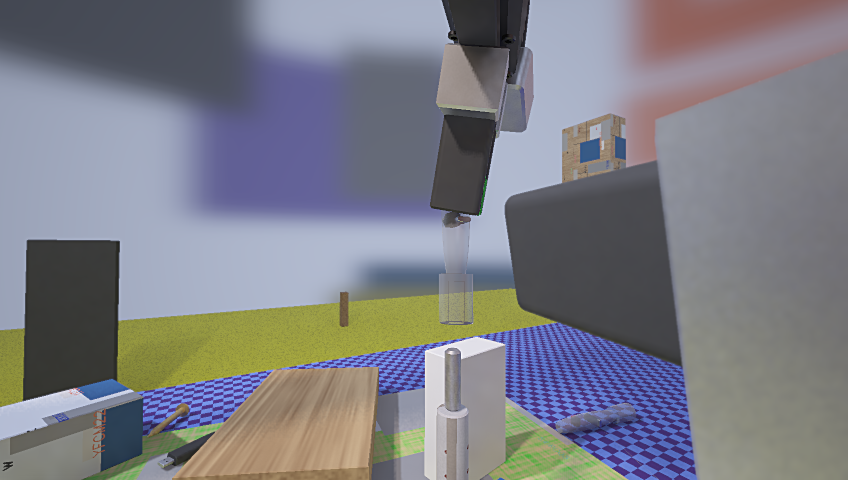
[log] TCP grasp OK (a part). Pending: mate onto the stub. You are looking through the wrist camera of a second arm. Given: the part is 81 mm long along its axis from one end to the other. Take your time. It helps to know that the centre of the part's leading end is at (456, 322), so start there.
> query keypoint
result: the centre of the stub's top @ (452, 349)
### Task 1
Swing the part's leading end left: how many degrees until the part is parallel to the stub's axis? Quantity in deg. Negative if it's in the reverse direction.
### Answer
0

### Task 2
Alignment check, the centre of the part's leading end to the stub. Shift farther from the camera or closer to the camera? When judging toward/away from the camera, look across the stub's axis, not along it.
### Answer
closer

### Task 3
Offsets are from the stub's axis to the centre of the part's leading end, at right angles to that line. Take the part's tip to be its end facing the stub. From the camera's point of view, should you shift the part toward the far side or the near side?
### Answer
The near side

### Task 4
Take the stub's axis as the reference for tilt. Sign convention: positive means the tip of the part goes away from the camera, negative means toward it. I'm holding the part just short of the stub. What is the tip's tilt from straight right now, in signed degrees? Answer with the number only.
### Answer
-6

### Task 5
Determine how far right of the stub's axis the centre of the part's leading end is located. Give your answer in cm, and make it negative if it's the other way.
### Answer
0.13

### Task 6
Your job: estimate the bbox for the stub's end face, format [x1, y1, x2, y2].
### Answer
[447, 347, 458, 351]

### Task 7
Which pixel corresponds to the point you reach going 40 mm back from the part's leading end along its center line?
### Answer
(455, 229)

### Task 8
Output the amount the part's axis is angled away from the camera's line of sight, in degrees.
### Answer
83 deg

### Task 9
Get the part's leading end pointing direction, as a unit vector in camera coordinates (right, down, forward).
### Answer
[-0.01, 0.99, -0.11]

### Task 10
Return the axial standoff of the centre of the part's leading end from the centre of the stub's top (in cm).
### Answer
0.80 cm

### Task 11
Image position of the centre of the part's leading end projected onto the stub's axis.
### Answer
(453, 328)

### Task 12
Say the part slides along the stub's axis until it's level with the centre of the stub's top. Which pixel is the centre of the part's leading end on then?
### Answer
(456, 342)
